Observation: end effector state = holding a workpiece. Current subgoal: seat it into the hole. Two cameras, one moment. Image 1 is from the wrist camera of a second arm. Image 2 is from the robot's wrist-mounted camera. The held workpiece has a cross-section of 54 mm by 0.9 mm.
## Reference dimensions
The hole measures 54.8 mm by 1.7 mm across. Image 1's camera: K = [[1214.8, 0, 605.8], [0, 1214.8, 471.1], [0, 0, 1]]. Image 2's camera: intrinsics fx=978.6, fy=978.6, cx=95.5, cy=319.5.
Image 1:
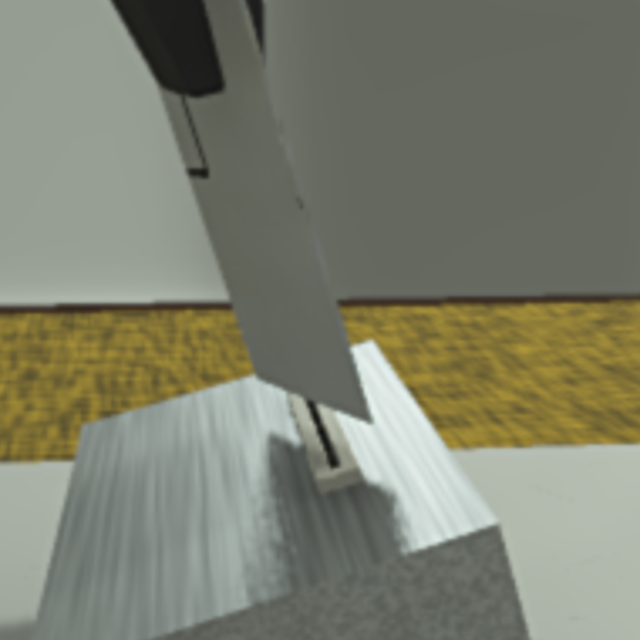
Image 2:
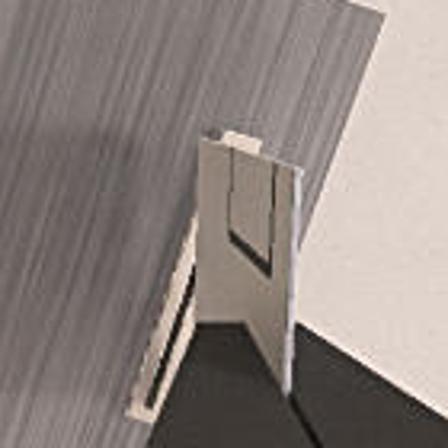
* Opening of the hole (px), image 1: (318, 423)
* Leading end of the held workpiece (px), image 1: (310, 399)
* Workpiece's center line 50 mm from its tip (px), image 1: (223, 132)
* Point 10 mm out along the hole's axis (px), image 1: (302, 373)
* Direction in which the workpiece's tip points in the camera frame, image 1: [0.21, 0.90, 0.38]
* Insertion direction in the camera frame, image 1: [0.21, 0.90, 0.38]
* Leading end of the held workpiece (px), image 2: (196, 278)
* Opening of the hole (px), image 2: (191, 283)
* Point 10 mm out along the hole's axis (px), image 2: (197, 292)
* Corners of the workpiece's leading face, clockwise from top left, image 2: (198, 144), (203, 144), (195, 404), (190, 404)
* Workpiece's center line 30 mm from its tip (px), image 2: (217, 311)
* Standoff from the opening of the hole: 4.3 mm
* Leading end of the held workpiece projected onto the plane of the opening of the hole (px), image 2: (194, 274)
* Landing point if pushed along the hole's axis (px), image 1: (316, 420)
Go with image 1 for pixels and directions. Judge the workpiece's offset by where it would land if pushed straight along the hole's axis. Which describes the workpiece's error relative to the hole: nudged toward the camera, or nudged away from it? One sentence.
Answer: It's nudged away from the camera.
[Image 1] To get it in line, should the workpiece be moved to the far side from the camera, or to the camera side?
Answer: To the camera side, 1.8 mm.
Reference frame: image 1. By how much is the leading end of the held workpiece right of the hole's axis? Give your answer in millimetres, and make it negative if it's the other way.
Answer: -0.1
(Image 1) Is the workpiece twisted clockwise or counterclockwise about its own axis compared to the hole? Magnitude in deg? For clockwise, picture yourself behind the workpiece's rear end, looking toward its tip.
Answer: Counterclockwise, 17°
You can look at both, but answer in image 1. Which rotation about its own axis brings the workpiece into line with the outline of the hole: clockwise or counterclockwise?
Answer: Clockwise
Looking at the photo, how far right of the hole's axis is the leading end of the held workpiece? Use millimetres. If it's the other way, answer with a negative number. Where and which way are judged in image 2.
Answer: 0.5
